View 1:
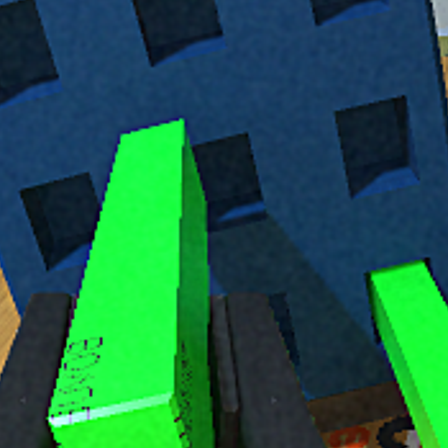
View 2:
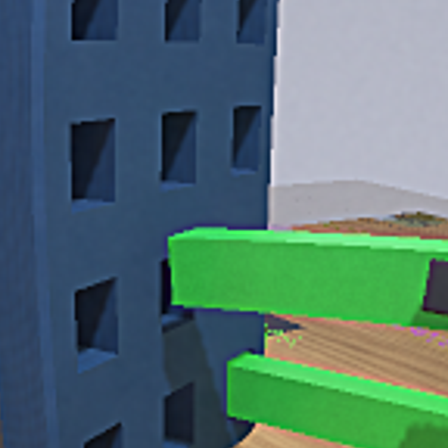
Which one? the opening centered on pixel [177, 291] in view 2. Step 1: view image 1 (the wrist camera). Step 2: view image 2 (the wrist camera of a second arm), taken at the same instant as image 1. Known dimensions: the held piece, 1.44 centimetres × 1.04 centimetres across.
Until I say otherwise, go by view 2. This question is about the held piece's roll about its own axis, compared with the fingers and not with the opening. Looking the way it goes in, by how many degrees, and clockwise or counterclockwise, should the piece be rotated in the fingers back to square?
It should be rotated 16° clockwise back to square.
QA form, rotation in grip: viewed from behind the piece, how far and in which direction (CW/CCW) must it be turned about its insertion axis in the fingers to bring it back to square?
16° CW
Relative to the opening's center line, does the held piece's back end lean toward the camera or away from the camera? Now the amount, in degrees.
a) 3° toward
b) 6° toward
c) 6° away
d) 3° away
a
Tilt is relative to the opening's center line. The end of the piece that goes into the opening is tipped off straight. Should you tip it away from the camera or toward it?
toward
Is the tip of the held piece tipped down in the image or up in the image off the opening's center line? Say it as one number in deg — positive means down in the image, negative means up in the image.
5
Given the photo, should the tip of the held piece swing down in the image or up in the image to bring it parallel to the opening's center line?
up
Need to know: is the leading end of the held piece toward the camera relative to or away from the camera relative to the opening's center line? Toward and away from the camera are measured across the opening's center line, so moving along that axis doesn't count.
toward
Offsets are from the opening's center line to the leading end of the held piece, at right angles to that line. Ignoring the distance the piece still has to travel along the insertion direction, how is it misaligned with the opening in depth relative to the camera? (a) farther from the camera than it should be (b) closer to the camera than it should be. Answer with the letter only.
b
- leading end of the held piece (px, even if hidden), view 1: [164, 167]
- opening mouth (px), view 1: [222, 185]
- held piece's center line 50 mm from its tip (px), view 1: [152, 290]
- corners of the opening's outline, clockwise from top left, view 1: [173, 150], [247, 132], [268, 219], [197, 236]
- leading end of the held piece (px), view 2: [183, 266]
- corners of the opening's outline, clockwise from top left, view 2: [160, 261], [194, 249], [193, 320], [161, 334]
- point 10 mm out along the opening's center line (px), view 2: [214, 298]
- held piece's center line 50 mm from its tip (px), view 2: [403, 280]
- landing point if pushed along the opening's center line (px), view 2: [155, 261]
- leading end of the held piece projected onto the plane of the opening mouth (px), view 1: [163, 151]
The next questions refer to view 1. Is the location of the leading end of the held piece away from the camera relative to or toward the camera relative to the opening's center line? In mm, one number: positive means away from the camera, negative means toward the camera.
-7.5
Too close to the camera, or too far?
Too close.
